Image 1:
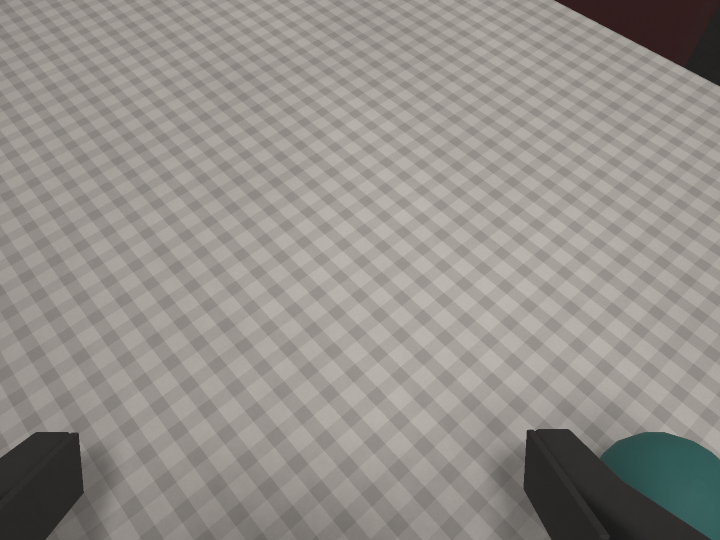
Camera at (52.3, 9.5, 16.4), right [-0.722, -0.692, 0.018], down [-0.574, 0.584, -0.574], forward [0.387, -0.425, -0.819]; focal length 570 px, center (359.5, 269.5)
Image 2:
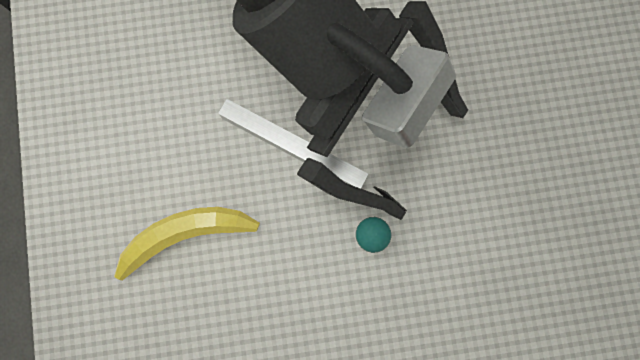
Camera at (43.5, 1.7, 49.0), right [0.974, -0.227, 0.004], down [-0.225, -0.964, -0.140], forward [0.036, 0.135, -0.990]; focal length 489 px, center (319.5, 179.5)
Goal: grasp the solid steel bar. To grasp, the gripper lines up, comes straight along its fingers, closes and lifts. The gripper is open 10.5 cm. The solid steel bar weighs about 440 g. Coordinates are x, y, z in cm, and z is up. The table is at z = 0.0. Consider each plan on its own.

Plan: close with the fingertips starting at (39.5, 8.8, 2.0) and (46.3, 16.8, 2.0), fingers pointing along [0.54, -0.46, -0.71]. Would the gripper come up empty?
No

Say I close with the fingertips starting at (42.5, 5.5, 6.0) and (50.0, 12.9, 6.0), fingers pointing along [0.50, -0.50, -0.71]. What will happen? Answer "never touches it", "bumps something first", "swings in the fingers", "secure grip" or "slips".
never touches it

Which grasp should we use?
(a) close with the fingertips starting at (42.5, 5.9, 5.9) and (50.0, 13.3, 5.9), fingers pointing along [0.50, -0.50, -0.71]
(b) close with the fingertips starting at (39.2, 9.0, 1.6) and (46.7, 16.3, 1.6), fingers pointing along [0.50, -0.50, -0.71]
(b)

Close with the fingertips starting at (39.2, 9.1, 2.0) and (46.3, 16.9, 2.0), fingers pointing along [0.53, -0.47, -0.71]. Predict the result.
It's held firmly, and lifts cleanly.

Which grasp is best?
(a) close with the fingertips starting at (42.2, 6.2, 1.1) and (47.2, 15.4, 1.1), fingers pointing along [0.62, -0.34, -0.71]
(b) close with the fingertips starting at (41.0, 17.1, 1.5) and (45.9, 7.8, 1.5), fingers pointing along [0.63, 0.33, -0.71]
(a)
